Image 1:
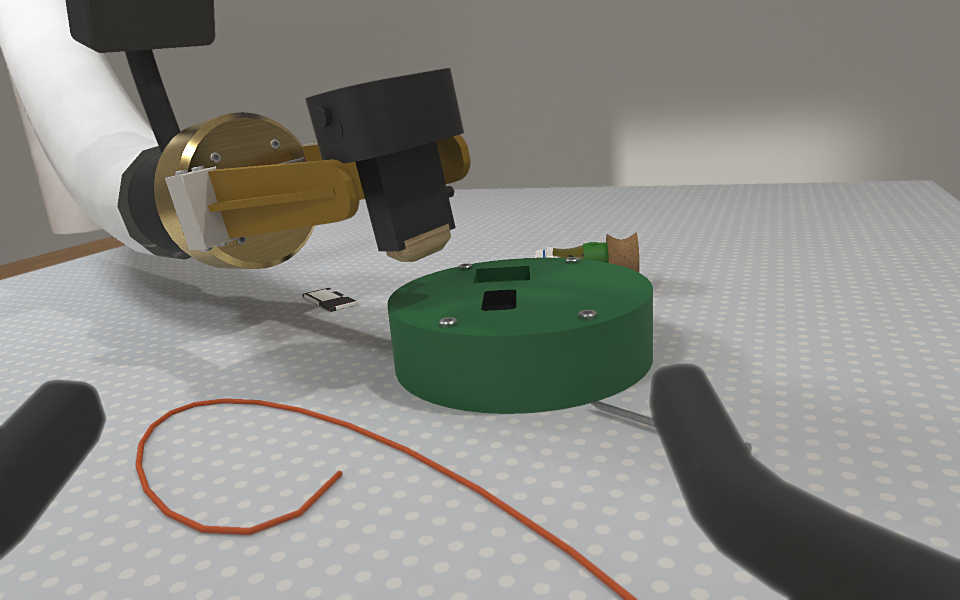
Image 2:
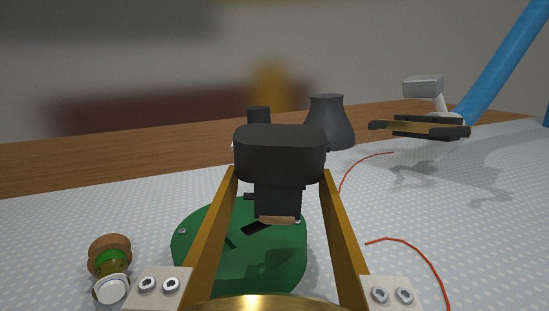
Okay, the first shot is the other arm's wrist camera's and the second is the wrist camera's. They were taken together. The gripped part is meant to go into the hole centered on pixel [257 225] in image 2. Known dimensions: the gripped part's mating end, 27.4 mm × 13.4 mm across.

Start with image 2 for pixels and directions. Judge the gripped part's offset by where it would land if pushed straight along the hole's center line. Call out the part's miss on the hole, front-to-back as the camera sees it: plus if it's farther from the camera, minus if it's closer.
-26.3 mm
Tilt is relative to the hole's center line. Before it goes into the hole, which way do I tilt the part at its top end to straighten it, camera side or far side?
Far side
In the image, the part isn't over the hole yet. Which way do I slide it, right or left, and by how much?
Left, 15.9 mm
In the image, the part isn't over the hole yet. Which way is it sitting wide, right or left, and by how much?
Right, 15.9 mm
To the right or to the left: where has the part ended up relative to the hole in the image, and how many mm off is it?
To the right, 15.9 mm
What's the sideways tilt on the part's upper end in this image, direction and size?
Right, 4°
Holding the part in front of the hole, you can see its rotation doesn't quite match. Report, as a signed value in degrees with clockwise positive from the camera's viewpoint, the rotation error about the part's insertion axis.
+38 degrees
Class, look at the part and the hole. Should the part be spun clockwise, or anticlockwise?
anticlockwise
